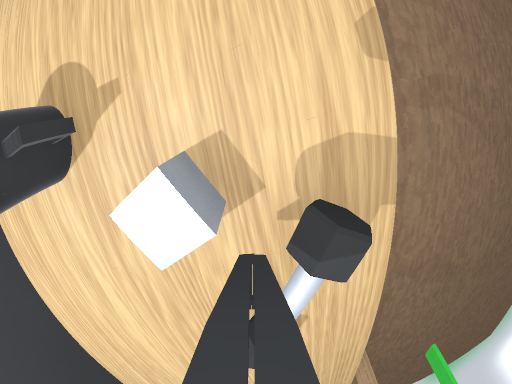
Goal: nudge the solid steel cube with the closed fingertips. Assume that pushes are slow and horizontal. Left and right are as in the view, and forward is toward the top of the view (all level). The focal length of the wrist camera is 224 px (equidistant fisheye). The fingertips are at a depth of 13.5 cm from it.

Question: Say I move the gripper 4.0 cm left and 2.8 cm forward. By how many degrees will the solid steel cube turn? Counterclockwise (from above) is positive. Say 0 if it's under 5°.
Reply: 16

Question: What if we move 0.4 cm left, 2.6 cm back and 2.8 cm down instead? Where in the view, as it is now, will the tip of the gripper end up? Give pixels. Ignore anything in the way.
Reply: (248, 263)

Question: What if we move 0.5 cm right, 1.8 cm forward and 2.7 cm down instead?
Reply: (259, 213)
